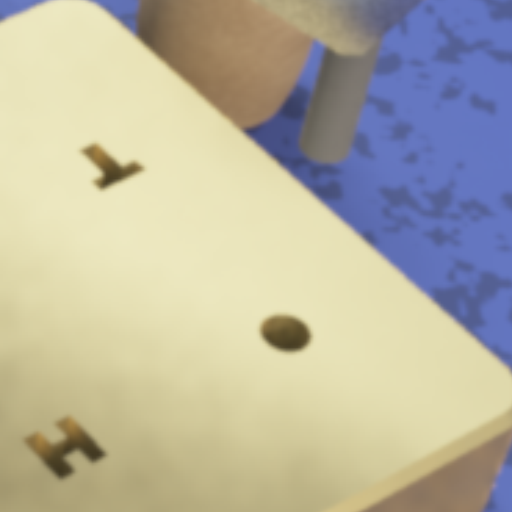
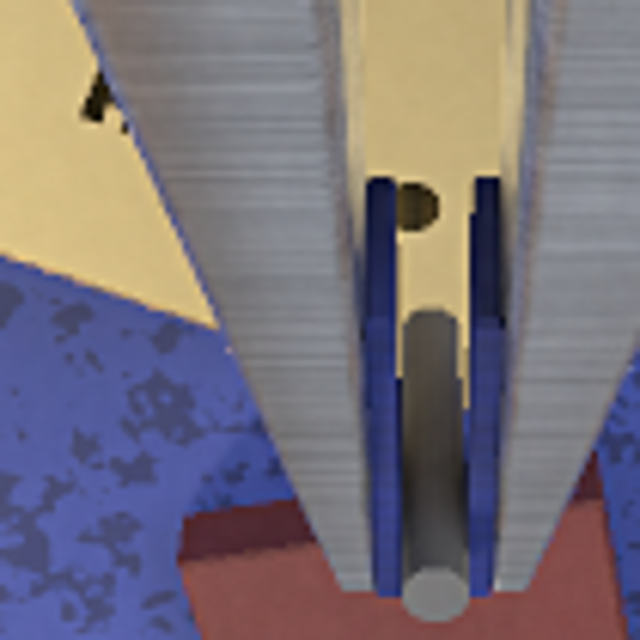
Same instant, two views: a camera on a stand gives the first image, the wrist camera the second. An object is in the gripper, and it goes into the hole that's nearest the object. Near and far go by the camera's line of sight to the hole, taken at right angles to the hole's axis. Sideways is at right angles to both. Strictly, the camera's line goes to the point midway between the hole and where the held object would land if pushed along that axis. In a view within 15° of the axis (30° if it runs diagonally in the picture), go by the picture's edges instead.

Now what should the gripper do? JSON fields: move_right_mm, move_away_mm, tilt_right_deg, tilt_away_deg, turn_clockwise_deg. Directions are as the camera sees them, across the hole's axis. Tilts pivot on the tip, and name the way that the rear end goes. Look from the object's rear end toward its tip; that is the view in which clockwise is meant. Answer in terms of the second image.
{"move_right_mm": -1.8, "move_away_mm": 2.0, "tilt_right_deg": 0, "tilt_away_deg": 0, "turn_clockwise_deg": 0}
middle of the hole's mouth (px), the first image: [285, 333]
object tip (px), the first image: [324, 146]
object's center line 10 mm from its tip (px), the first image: [345, 72]
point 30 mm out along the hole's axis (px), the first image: [345, 132]
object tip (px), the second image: [431, 331]
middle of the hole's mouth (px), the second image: [411, 207]
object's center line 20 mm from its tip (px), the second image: [433, 464]
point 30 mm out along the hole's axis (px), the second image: [410, 379]
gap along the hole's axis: 25.5 mm
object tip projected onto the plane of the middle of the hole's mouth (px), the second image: [429, 189]
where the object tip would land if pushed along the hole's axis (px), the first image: [275, 315]
